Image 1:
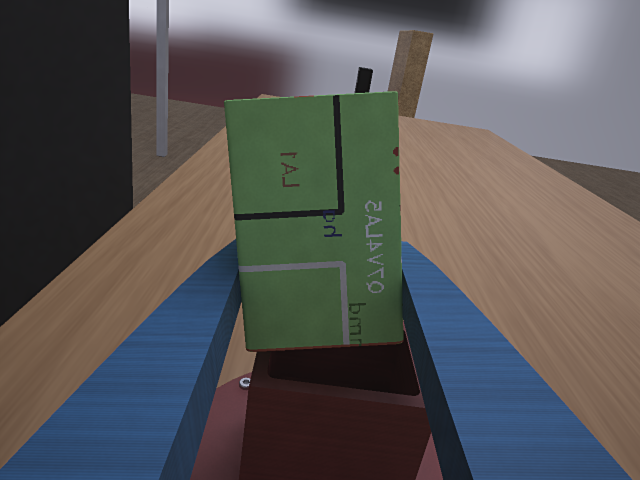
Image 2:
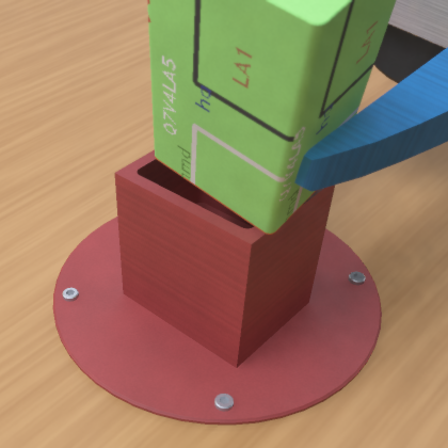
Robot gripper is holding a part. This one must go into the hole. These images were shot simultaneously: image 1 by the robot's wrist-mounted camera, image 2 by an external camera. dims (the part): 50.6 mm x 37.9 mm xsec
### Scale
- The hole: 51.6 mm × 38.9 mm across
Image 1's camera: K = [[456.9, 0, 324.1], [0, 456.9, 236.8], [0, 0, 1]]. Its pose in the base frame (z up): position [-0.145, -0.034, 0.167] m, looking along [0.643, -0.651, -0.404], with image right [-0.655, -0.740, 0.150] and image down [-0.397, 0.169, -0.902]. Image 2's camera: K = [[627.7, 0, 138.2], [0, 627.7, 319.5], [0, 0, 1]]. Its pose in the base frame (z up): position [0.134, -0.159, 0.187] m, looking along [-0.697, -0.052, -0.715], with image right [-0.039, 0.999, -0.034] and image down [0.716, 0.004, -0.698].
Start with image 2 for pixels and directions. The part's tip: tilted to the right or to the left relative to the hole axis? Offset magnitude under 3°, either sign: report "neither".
neither

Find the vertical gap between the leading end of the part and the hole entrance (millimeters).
9.2

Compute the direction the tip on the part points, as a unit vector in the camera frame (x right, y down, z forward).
[0.05, 0.44, 0.89]

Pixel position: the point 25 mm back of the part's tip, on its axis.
[253, 105]

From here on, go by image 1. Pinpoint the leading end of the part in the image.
[324, 326]

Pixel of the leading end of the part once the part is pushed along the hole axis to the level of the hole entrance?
[320, 347]

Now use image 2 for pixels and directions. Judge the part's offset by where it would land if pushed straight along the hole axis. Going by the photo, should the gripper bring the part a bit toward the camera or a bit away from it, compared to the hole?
A bit away from the camera, 4.7 mm.

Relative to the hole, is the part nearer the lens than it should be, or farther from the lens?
Nearer

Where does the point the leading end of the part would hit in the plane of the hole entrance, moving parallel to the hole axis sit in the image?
[242, 184]

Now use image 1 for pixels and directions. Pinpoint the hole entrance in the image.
[342, 349]

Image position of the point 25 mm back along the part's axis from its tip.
[320, 257]

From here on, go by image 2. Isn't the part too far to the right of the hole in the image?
Yes

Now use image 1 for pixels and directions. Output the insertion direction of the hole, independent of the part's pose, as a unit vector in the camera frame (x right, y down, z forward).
[-0.15, 0.90, 0.40]

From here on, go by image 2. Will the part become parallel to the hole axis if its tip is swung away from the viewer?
No

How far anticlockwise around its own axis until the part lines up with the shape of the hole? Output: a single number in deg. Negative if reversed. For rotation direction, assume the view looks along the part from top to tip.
-0.6

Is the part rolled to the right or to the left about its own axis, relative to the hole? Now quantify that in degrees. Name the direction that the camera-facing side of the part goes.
0.6° right

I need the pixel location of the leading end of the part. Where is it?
[245, 160]

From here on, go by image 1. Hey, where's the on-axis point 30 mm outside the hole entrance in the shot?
[357, 278]

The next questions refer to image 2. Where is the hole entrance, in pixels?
[223, 175]

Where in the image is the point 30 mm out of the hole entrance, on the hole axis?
[229, 94]

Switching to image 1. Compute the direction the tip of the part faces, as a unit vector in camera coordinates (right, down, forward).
[0.05, 0.98, 0.18]

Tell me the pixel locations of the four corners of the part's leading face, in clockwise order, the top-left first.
[260, 311], [387, 305], [405, 344], [244, 352]

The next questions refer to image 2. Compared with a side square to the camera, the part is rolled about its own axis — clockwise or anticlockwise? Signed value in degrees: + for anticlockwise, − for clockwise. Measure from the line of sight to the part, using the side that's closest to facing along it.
-32.3
